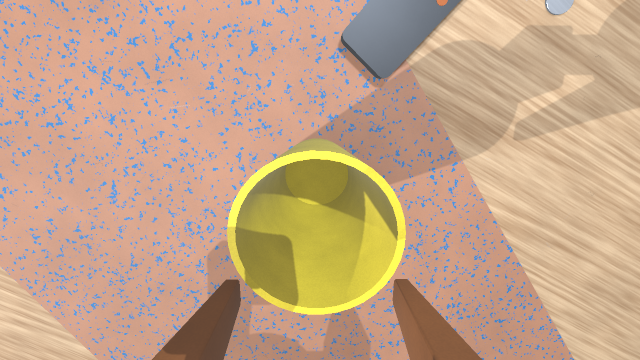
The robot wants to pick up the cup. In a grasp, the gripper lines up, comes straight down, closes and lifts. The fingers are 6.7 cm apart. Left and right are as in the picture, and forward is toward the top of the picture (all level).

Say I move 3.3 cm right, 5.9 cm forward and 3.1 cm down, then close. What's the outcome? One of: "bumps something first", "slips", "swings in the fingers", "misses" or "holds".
bumps something first
